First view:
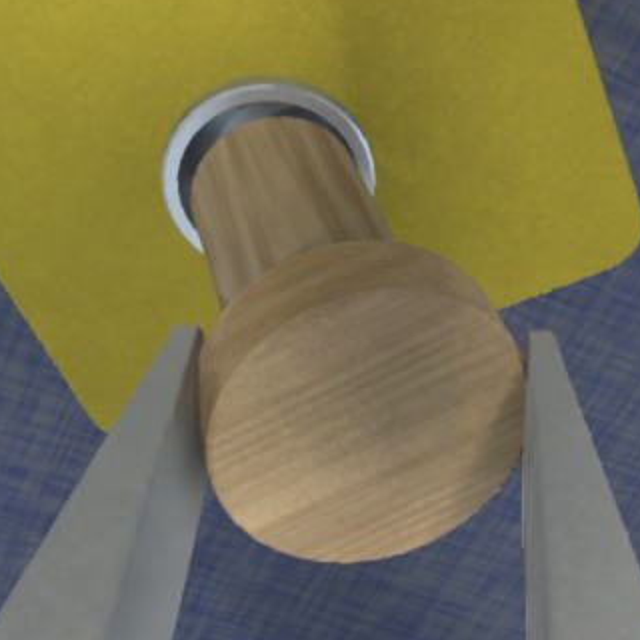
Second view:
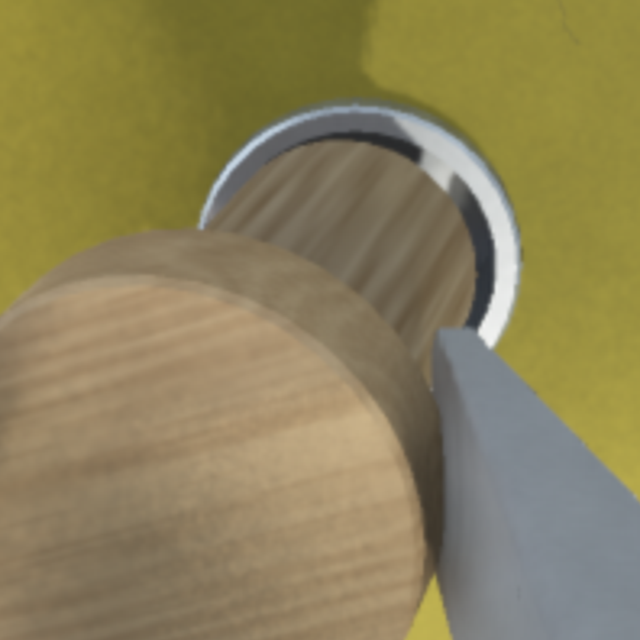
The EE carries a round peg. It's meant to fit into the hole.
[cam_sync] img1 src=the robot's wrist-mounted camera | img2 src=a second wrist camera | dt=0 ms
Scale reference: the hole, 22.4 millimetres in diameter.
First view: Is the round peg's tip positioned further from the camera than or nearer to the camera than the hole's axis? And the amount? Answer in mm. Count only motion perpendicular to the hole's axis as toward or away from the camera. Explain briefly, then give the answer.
The first view: tip at (275, 195), hole at (269, 184)
The second view: tip at (346, 267), hole at (356, 267)
Let g be the gap along the axis, d the offset away from the first view's camera, and s the offset to the right in the first view
s ≈ 0.7 mm
In the first view it looks 1.3 mm out along the axis: 0.46 g + 0.89 d = 1.3
In the second view it looks 0.2 mm out along the axis: 0.31 g - 0.94 d + 0.16 s = 0.2
Solving: g = 1.8 mm, d = 0.5 mm
Answer: 0.5 mm further

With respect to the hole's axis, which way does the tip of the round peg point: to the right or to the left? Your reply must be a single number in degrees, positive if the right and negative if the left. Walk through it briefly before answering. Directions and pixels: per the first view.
Tip at (275, 195)
50 mm back along its center line: (373, 432)
If it were straight, that would be at (290, 445)
The difference has a component of 83.9 px to the right
At about 10.55 px/mm, that's 83.9 / 10.55 = 8.0 mm
Its tail end leans asin(8.0 / 50) = 9° that way, so its tip points to the left
Answer: -9
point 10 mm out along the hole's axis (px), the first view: (271, 224)
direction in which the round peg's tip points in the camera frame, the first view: [-0.27, -0.56, 0.79]
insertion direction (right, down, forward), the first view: [-0.12, -0.58, 0.81]
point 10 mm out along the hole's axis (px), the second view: (349, 307)
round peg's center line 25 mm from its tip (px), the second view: (267, 378)
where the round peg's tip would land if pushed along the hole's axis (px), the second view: (347, 260)
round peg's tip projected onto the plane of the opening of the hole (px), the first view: (275, 188)
